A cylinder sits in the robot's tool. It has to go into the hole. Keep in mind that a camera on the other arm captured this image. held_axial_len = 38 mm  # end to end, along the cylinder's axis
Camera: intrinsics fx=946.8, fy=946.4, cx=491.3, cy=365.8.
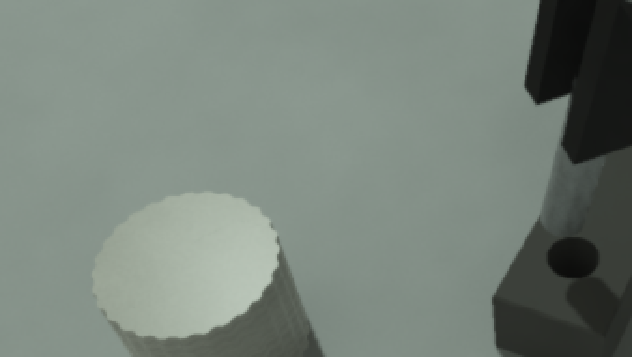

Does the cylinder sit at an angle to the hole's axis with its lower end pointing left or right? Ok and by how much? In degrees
left, 8.5°
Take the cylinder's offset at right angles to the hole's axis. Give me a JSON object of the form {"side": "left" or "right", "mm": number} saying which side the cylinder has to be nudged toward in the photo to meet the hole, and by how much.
{"side": "right", "mm": 2}
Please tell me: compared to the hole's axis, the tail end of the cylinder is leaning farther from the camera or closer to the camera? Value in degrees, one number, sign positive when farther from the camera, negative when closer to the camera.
-5.0
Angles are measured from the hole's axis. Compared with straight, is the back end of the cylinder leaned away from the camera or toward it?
Toward the camera
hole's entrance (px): (573, 257)
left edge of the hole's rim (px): (546, 256)
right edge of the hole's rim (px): (600, 258)
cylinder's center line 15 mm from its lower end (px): (576, 169)
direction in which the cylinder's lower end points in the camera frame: [-0.10, 0.44, 0.89]
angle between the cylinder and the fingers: 0.0°
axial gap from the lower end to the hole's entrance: 13 mm
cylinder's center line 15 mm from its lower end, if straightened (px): (564, 162)
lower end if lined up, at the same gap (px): (575, 216)
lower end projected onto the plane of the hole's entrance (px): (561, 258)
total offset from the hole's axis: 2 mm
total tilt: 9.9°
